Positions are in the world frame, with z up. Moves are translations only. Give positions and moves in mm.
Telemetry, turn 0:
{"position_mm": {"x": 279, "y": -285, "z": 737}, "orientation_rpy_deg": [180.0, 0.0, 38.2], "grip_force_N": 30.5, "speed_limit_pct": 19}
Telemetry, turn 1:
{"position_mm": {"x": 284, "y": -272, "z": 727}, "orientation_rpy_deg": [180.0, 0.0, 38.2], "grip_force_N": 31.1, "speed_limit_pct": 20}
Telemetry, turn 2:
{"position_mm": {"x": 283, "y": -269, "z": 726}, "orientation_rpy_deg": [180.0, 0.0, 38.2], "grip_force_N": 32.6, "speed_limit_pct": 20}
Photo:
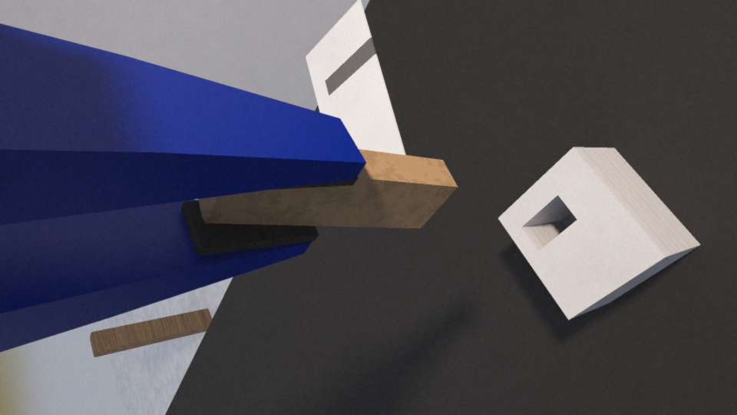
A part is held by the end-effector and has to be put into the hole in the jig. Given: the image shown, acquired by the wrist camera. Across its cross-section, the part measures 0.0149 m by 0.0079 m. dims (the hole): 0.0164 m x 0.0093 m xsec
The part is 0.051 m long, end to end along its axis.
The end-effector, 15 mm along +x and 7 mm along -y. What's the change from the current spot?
{"x": 15, "y": -7, "z": 0}

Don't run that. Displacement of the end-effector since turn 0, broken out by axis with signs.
{"x": 4, "y": 16, "z": -11}
